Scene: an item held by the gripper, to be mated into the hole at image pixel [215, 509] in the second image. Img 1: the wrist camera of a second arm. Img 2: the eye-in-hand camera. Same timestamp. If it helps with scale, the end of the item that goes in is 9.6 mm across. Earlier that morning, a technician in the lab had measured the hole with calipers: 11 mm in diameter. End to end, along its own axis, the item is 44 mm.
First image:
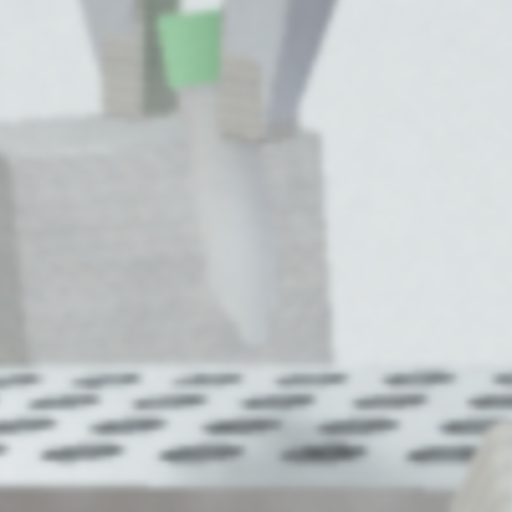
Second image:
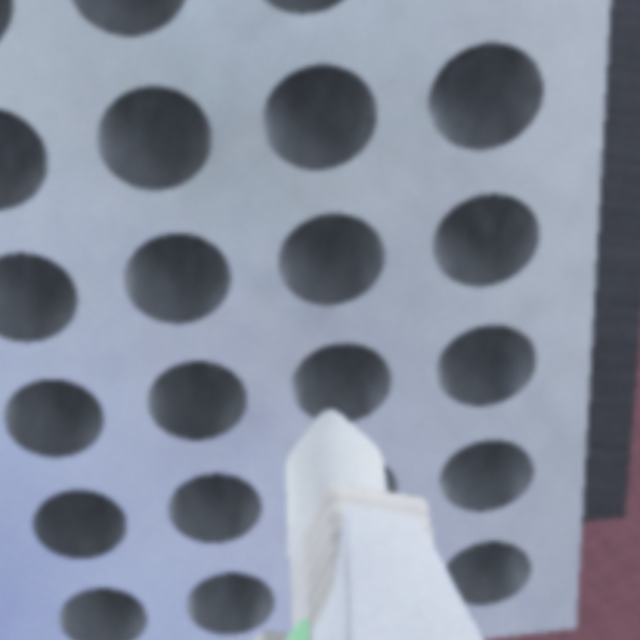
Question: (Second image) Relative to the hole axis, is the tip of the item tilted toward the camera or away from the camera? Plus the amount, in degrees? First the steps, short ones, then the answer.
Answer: Tip at (329, 420)
10 mm back along its center line: (335, 477)
If it were straight, that would be at (340, 483)
The difference has a component of 6.3 px toward the camera
At about 7.69 px/mm, that's 6.3 / 7.69 = 0.8 mm
Its tail end leans asin(0.8 / 10) = 5° that way, so its tip points away from the camera
So: away, 5°

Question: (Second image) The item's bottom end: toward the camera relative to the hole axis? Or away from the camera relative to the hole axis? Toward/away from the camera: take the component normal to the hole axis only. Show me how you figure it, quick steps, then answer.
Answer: The second image: tip at (329, 420), hole at (215, 509)
The first image: tip at (256, 343), hole at (359, 426)
Let g be the gap along the axis, d the offset away from the second image's camera, and s the offset to the right in the second image
s ≈ 13.5 mm
In the second image it looks -8.4 mm out along the axis: 0.67 g + 0.74 d - 0.04 s = -8.4
In the first image it looks 11.9 mm out along the axis: 0.98 g - 0.06 d + 0.19 s = 11.9
Solving: g = 8.4 mm, d = -18.2 mm
So: toward

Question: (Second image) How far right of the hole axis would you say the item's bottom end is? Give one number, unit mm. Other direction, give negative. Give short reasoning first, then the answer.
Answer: Tip at (329, 420), hole at (215, 509)
Gap along the axis ≈ 8.4 mm
Pushed straight in, it lands at (322, 371)
Its miss has a component of 120.8 px right
Scale that way ≈ 8.92 px/mm
Offset = 120.8 / 8.92 = 13.5 mm
So: +13.5
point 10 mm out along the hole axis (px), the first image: (354, 348)
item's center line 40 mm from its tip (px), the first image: (207, 42)
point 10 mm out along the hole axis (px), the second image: (218, 569)
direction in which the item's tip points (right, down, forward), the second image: [-0.01, -0.59, 0.81]
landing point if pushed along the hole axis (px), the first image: (260, 404)

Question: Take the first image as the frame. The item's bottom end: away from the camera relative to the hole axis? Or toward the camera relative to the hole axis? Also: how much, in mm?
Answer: away, 18.6 mm

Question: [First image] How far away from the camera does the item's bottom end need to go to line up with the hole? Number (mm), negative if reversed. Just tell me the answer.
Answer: -18.6
